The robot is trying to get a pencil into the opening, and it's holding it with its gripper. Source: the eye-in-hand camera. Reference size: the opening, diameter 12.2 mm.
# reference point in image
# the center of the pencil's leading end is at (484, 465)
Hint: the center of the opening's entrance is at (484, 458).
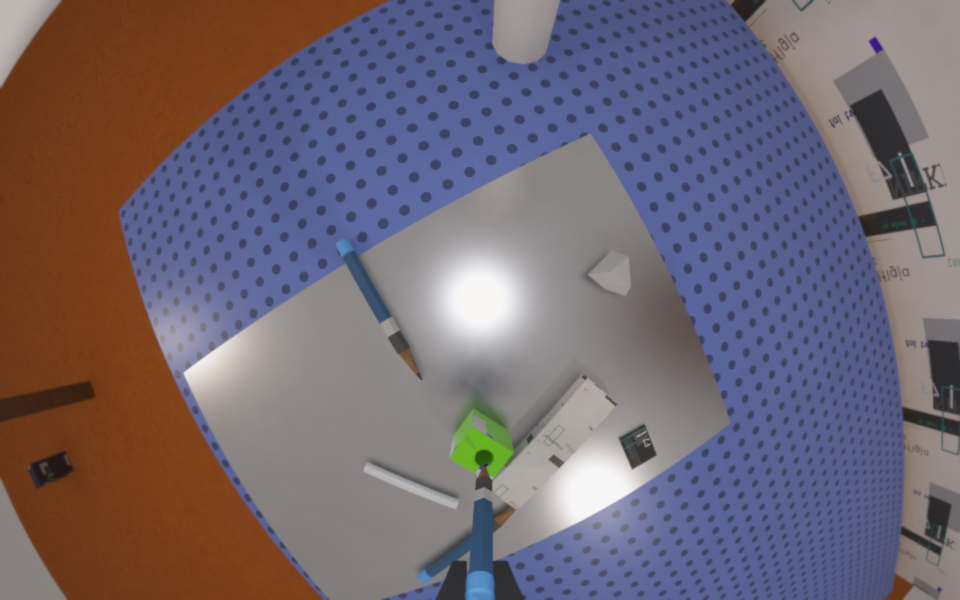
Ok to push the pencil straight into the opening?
Yes. It's lined up and straight, so push it straight in.
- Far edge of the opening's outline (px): (484, 467)
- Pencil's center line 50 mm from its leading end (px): (483, 505)
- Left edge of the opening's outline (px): (474, 459)
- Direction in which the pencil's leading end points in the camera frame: [0.02, -0.02, 1.00]
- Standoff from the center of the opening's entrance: 10 mm
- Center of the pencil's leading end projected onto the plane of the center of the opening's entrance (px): (484, 458)
